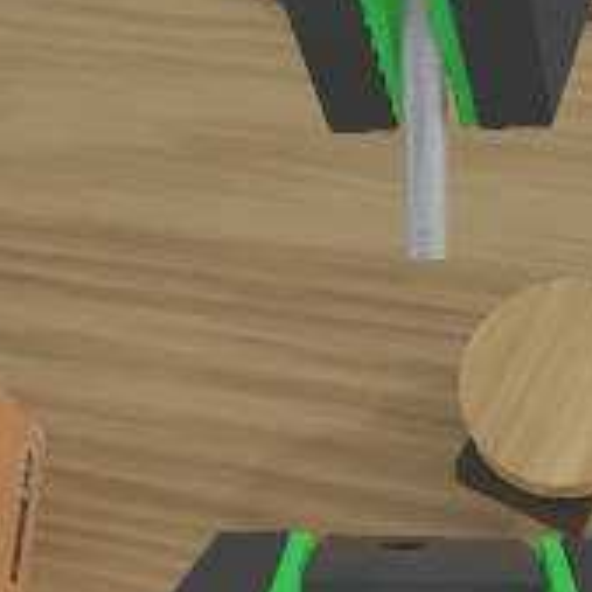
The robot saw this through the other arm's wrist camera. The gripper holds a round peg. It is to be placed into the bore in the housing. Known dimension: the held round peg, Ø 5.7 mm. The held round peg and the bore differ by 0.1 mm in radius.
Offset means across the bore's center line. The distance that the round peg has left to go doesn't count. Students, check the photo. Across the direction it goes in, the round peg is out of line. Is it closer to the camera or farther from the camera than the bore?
Farther
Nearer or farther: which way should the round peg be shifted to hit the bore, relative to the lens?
Nearer
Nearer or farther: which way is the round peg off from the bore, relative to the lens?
Farther
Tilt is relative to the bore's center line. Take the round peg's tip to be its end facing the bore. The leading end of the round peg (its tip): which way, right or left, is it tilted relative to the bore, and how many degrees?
Right, 2°
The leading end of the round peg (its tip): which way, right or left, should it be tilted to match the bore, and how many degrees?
Left, 2°
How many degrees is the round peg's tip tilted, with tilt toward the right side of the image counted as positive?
2°
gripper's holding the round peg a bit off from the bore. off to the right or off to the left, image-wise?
to the right
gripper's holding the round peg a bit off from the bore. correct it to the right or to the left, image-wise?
to the left
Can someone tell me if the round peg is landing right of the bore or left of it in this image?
It's landing right of it.
